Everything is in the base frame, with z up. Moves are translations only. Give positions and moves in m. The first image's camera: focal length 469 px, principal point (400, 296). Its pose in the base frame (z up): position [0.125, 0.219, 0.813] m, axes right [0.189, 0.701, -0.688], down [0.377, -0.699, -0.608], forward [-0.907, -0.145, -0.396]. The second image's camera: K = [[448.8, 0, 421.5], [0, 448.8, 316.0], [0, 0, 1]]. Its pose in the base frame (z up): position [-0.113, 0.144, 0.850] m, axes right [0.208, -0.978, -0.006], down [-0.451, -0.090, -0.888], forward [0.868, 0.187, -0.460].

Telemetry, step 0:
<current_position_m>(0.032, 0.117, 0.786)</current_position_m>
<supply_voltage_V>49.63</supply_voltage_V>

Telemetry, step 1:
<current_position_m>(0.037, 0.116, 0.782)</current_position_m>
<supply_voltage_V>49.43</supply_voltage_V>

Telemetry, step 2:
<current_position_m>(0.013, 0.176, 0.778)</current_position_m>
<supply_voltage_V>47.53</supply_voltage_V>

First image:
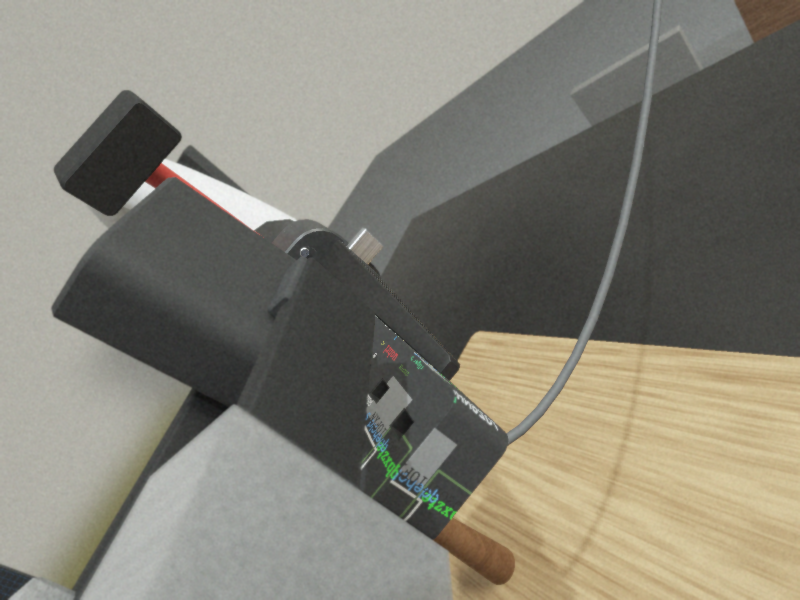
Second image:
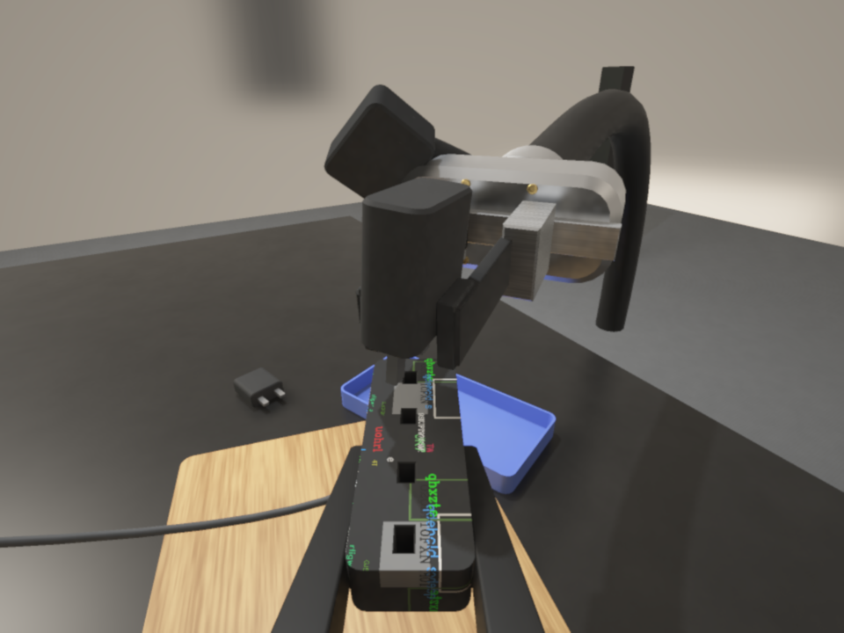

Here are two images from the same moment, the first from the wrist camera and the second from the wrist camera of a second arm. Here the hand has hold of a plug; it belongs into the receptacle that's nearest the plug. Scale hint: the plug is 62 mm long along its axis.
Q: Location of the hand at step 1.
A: (0.037, 0.116, 0.782)
